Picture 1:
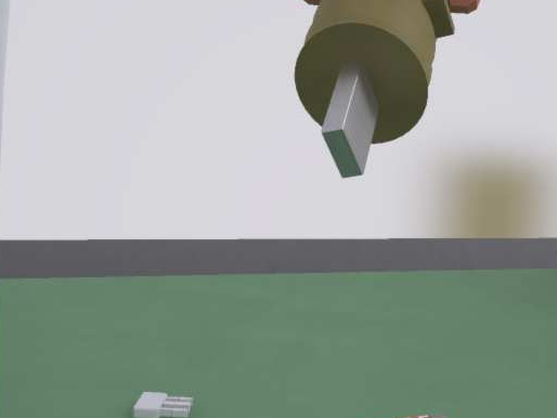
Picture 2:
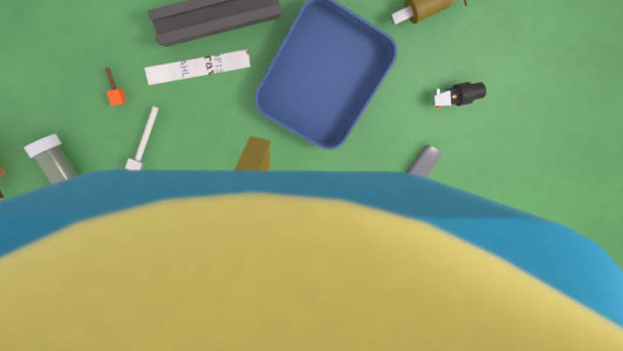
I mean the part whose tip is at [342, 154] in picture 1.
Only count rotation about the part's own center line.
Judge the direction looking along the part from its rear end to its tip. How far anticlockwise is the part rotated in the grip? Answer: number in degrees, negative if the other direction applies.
-18
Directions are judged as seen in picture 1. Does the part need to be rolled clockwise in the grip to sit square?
yes
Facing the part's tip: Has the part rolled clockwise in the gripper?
no
